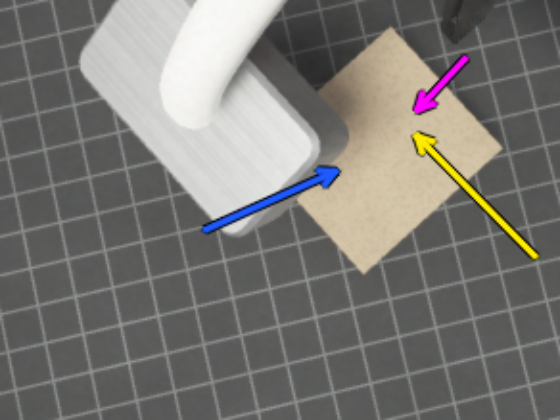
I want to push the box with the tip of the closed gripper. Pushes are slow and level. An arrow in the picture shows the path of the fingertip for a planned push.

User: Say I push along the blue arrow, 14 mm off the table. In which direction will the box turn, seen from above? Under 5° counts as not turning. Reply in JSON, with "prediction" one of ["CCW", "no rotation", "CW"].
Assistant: {"prediction": "no rotation"}
